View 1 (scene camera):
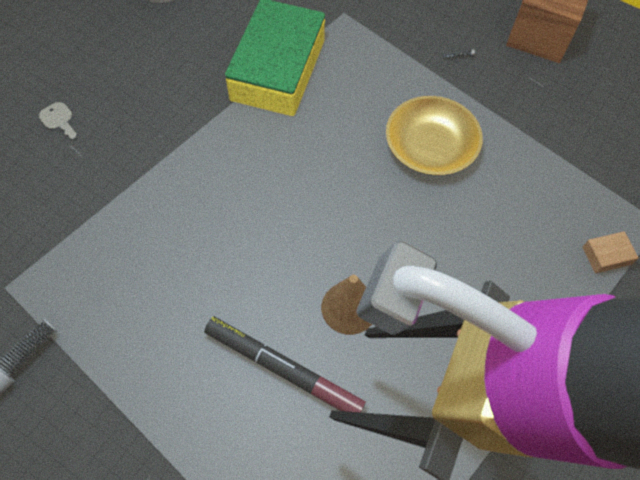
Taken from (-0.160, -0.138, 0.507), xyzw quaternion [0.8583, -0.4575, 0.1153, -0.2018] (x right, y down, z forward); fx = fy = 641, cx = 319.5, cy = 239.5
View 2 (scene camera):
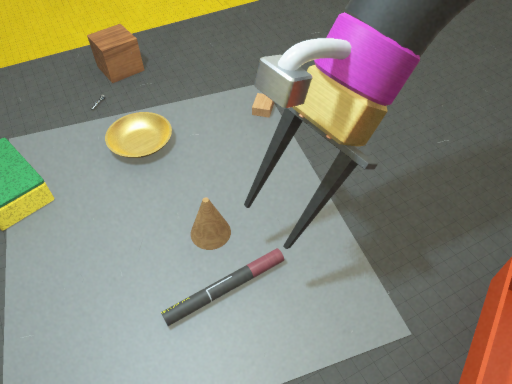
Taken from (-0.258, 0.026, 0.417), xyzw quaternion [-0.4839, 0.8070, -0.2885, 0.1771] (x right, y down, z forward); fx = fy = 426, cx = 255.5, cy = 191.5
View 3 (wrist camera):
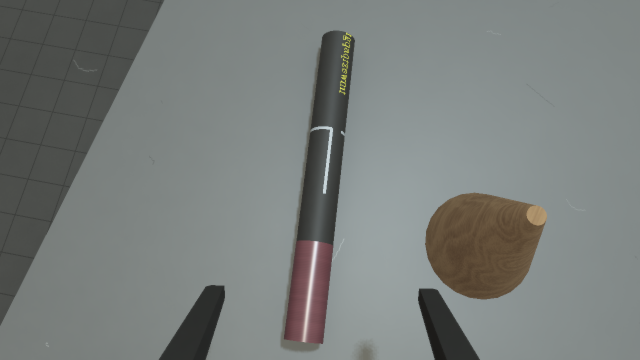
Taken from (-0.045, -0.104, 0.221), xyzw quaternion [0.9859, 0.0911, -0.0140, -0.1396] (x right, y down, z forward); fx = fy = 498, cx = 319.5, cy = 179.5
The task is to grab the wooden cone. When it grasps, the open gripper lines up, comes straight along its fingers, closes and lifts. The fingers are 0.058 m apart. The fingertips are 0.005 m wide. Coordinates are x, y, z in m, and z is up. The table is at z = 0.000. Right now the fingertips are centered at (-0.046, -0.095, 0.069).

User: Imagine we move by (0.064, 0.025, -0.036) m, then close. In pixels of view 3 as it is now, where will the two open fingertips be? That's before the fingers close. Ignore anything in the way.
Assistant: (424, 261) and (579, 263)

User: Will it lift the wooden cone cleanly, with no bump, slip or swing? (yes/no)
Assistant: no
